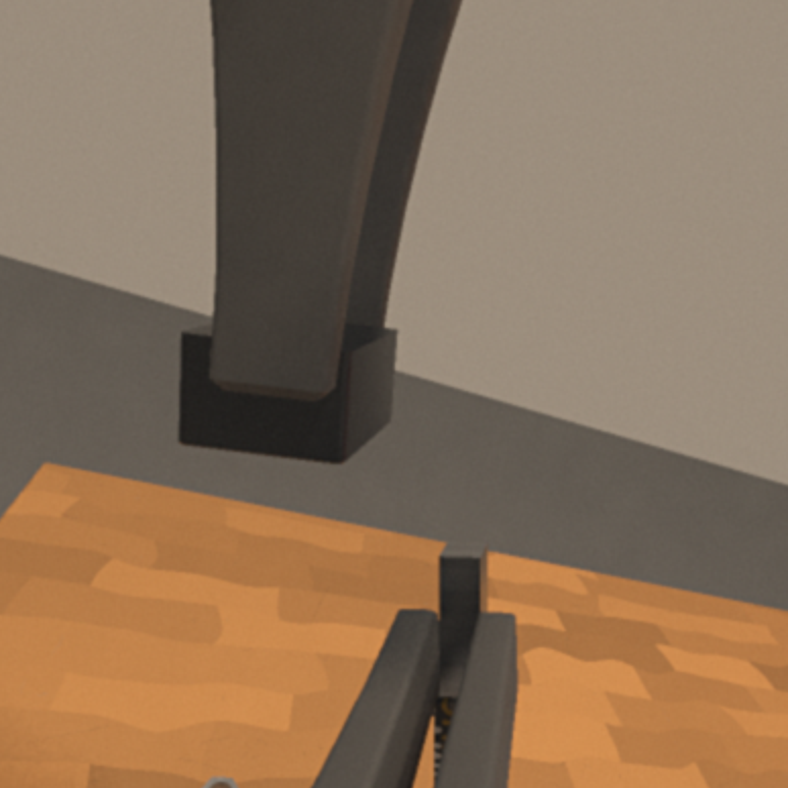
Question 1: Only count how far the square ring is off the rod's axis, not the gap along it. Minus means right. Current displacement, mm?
24.4 mm

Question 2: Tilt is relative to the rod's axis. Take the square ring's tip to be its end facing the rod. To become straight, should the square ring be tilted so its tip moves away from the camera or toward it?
It should be tilted so its tip moves toward the camera.

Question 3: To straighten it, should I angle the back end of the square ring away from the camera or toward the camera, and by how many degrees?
Away from the camera, 5 degrees

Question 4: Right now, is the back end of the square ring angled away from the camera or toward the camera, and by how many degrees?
Toward the camera, 5 degrees

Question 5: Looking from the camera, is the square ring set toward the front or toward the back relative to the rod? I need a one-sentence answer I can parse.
It is set toward the back.

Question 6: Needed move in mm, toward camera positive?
9.1 mm

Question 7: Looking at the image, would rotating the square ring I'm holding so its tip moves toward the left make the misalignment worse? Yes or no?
Yes

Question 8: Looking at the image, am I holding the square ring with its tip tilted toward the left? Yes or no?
Yes
